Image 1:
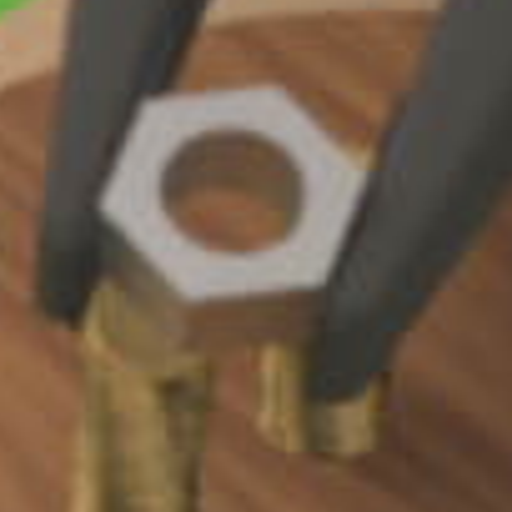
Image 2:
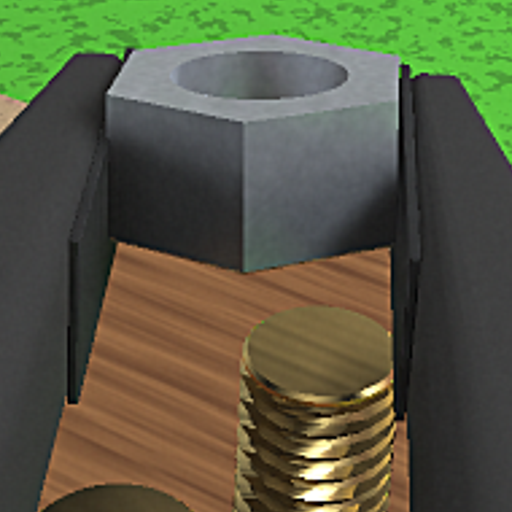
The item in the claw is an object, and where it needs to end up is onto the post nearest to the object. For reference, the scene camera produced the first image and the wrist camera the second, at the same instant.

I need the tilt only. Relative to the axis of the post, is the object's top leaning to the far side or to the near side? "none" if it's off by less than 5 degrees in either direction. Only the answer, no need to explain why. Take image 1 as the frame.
near side
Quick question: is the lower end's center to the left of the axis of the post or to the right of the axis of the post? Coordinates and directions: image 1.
right
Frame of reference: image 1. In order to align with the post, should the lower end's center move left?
yes
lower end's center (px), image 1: [223, 251]
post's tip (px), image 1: [155, 322]
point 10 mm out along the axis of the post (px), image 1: [163, 247]
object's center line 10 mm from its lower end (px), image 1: [232, 192]
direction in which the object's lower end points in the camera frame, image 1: [0.05, 0.55, 0.84]
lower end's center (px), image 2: [258, 215]
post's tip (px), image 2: [322, 349]
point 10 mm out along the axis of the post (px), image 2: [331, 229]
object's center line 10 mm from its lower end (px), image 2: [259, 77]
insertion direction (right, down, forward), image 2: [-0.08, 0.93, 0.35]
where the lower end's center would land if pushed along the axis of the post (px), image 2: [251, 348]
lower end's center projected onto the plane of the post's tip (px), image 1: [213, 335]
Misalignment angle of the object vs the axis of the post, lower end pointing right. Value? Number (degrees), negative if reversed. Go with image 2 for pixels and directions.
3
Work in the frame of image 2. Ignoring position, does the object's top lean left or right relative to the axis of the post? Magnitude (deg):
3 degrees left
